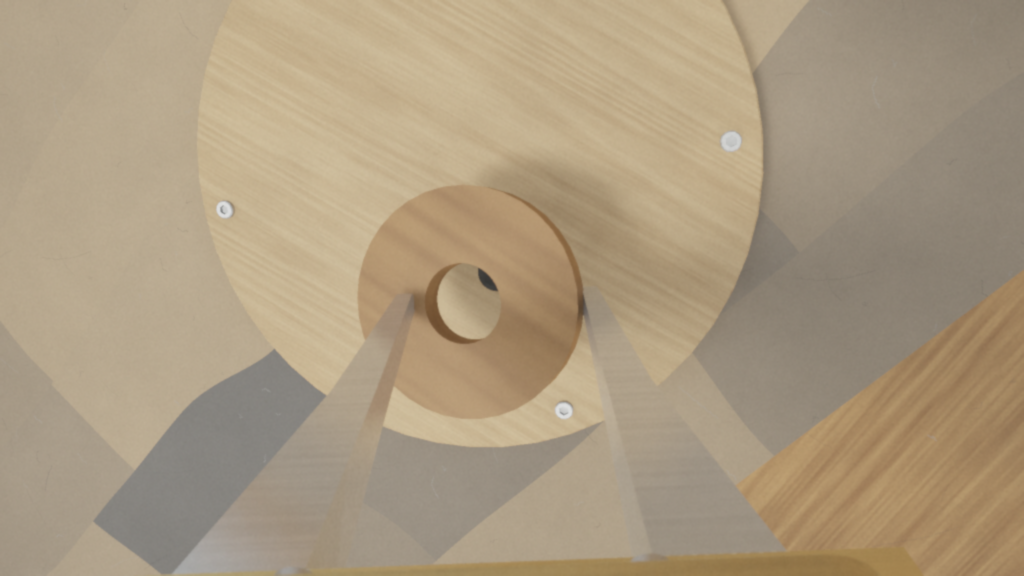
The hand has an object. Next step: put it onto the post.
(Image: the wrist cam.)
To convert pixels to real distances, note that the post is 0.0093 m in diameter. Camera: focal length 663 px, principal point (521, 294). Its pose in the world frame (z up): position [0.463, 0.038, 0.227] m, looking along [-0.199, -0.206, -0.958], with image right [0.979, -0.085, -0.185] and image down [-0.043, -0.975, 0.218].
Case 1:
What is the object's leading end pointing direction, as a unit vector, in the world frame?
[0.09, -0.13, -0.99]

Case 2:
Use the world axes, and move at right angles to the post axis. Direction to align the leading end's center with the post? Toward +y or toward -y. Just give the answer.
+y

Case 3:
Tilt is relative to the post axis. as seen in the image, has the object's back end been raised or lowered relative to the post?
it's been raised.

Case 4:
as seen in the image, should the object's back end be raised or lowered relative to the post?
it should be lowered.

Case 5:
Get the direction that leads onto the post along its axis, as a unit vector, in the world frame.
[0.00, 0.00, -1.00]

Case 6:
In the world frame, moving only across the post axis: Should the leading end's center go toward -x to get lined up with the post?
No

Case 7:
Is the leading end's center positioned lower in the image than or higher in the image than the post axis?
Lower

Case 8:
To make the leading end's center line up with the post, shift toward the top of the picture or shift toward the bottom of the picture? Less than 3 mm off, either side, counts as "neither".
Up

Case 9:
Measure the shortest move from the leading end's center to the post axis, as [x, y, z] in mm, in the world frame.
[3.1, 4.1, 0.0]

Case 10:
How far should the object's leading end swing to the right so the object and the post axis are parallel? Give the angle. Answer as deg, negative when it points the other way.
-6

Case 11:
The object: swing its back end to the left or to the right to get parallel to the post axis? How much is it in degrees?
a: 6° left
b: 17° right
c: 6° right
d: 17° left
c
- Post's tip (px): (494, 274)
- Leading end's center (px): (473, 300)
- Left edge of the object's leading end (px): (372, 294)
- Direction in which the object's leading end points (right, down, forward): [0.28, -0.09, 0.96]
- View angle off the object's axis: 21°
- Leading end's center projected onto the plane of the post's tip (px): (483, 291)
